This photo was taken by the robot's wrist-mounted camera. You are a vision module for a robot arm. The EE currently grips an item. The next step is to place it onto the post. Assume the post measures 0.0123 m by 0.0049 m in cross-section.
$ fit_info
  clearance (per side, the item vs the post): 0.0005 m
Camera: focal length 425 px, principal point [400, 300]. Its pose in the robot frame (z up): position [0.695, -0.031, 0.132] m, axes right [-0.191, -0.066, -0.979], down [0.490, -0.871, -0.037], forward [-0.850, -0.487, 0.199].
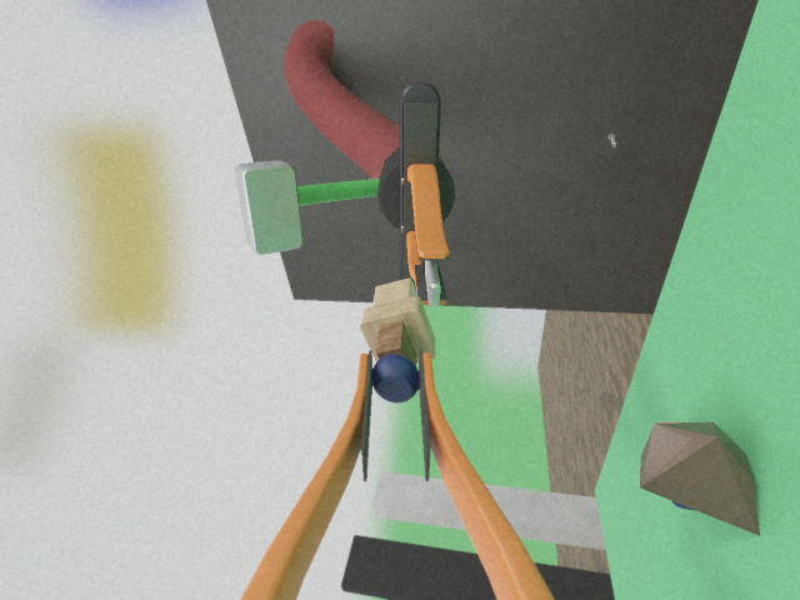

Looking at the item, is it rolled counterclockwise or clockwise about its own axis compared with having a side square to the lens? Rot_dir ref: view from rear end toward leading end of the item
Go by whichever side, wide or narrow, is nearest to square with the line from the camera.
Counterclockwise
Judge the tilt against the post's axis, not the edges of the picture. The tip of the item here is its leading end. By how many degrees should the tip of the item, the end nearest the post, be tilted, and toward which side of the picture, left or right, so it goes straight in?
3° to the left
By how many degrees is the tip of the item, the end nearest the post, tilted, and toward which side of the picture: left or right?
3° to the right
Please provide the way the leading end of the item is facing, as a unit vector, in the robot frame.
[-0.99, 0.09, 0.14]
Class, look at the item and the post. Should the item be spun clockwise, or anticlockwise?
clockwise
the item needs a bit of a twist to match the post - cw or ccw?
cw
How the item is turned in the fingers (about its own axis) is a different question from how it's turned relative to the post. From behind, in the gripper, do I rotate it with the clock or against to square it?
with
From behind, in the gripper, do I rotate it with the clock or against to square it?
with
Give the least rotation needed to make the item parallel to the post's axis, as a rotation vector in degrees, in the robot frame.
[0, 3, -1]
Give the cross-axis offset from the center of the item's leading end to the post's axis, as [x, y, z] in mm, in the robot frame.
[-2.8, -0.5, -13.9]
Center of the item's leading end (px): [401, 304]
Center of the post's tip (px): [434, 297]
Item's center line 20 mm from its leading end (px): [399, 334]
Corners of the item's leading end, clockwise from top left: [375, 286], [411, 277], [427, 320], [393, 328]
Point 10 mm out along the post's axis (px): [436, 311]
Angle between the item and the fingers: 4°
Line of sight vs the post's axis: 35°
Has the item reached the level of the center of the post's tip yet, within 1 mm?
No
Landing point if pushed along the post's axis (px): [401, 298]
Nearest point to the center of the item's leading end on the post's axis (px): [435, 303]
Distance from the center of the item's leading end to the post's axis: 14.2 mm
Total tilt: 4°
